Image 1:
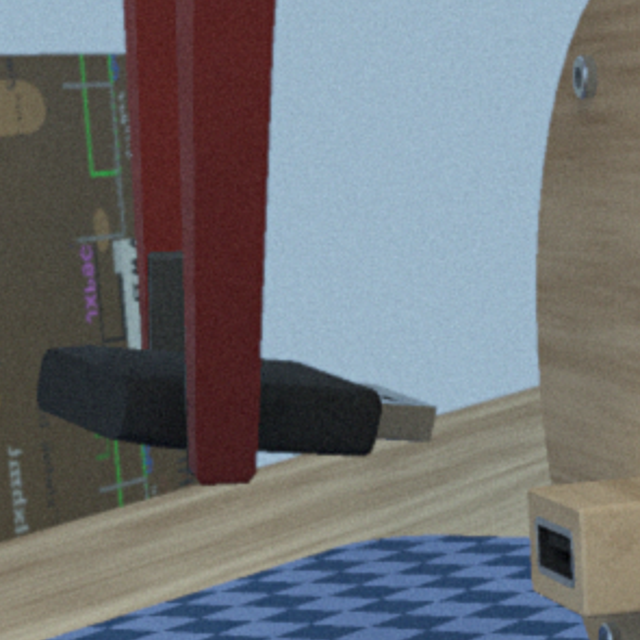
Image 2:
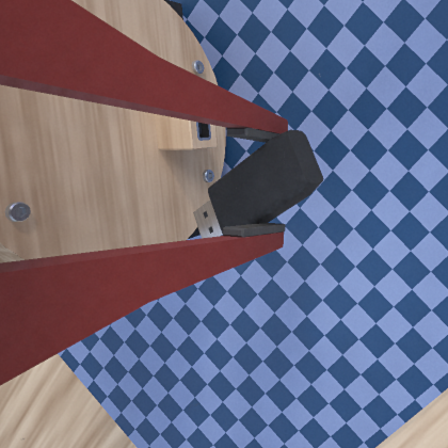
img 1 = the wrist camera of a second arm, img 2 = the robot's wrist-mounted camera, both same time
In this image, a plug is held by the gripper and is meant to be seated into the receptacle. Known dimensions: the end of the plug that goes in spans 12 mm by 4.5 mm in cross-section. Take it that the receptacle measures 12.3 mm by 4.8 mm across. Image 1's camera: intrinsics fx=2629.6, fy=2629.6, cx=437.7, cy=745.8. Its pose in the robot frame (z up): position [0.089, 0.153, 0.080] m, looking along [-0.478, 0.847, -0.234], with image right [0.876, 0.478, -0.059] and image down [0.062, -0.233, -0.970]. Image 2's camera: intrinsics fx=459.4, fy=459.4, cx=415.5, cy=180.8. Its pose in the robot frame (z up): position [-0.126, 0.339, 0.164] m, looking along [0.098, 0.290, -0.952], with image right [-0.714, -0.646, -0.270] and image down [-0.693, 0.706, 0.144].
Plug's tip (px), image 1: [402, 412]
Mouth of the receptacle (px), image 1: [555, 551]
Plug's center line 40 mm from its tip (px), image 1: [148, 397]
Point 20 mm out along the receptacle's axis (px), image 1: [384, 569]
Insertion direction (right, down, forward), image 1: [0.96, -0.12, 0.24]
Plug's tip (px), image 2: [204, 228]
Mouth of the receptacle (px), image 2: [202, 119]
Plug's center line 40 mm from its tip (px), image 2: [283, 172]
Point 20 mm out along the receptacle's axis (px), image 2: [253, 117]
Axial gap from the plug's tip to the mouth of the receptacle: 8.0 mm
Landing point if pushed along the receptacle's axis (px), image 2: [184, 227]
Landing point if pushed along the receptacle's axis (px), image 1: [464, 407]

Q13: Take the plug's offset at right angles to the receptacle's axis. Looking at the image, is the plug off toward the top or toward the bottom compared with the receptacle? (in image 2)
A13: It's off toward the bottom of the image.

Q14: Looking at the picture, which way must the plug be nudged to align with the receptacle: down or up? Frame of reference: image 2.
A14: Up

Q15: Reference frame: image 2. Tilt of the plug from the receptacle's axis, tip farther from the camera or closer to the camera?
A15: Farther

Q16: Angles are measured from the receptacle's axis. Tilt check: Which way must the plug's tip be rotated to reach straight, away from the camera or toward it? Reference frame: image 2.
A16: The tip must be rotated 14° toward the camera.

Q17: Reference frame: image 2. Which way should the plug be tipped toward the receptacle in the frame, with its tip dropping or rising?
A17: rising

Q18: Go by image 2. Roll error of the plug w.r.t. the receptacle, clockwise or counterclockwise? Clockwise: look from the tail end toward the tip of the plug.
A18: Clockwise

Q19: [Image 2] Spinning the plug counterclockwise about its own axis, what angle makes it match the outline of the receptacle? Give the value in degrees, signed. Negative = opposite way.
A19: 10

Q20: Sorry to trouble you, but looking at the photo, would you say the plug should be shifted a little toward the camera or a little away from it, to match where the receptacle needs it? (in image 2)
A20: away

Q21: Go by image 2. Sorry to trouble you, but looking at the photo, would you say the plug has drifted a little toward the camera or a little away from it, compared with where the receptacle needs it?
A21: toward
